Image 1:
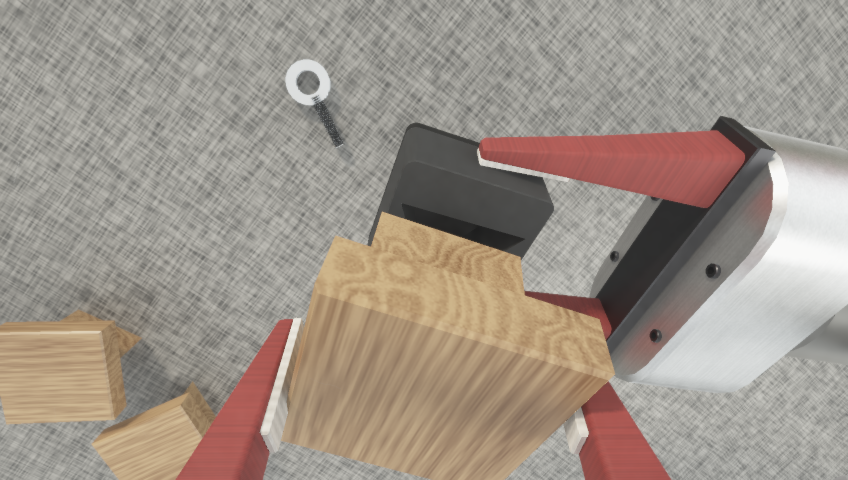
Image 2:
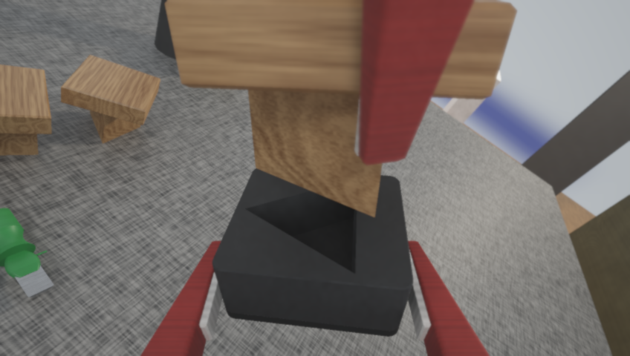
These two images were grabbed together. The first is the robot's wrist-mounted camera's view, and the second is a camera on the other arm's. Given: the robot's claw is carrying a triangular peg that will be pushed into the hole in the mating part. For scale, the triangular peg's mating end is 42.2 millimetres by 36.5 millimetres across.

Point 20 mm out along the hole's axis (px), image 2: (319, 165)
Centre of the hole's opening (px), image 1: (451, 249)
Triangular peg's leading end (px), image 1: (438, 264)
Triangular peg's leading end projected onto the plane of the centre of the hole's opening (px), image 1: (437, 237)
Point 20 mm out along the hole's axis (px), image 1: (454, 293)
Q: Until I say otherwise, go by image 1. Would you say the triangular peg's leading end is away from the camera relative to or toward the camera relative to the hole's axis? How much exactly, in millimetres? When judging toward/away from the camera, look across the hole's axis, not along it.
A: Toward, 6 mm
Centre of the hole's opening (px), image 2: (318, 215)
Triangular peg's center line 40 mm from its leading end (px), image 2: (337, 34)
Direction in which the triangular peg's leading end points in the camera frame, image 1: [0.10, -0.61, 0.79]
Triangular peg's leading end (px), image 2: (331, 172)
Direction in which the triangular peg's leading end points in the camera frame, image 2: [-0.01, 0.85, 0.53]
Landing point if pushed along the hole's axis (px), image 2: (330, 203)
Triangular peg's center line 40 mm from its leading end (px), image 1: (425, 377)
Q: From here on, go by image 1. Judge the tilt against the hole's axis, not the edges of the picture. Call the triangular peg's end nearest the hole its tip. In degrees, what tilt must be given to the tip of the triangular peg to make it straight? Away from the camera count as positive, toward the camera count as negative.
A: -2°
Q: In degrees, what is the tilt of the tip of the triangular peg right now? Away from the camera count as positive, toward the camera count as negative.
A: +2°
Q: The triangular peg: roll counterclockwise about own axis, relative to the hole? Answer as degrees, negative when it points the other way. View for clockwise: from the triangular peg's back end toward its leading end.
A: 1
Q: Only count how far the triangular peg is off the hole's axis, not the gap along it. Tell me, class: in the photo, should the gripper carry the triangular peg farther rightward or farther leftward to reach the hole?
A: It should carry it farther rightward.
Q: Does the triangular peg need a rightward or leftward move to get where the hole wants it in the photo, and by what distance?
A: Rightward, 4 mm
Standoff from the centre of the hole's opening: 13 mm
